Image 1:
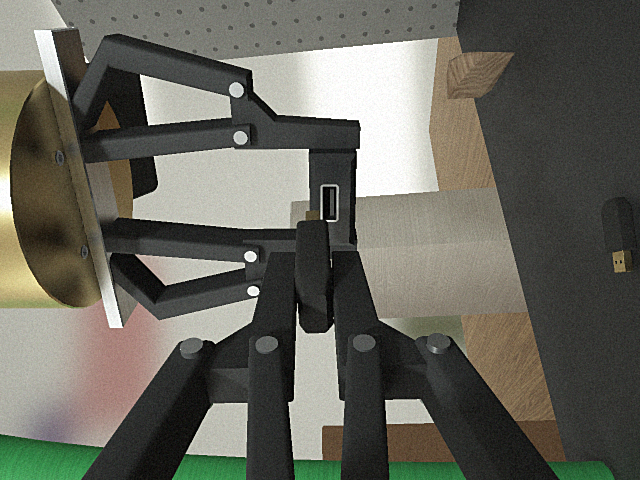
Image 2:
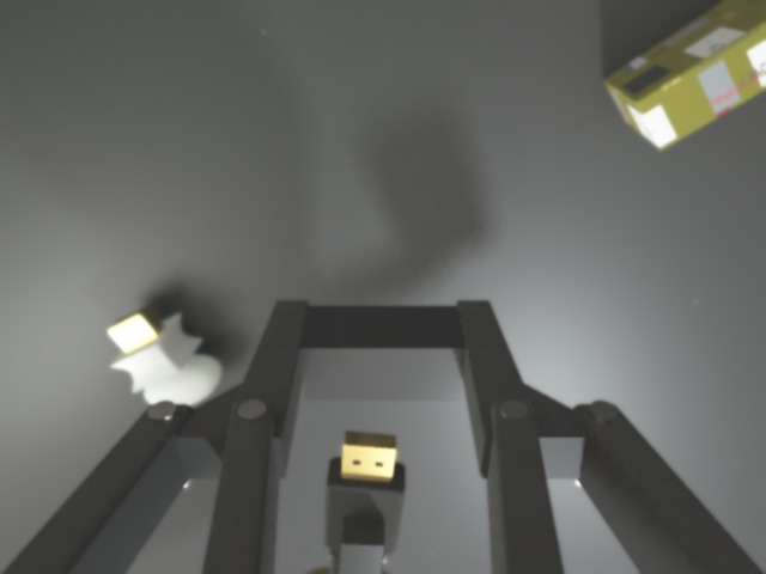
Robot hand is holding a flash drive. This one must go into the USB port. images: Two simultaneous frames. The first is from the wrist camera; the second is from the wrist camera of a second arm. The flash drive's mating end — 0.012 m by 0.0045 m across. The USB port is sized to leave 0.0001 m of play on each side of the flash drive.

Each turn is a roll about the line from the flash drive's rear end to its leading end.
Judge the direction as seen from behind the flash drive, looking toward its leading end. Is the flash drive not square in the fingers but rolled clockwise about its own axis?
no
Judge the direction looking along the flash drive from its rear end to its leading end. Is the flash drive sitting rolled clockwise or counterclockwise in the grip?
counterclockwise
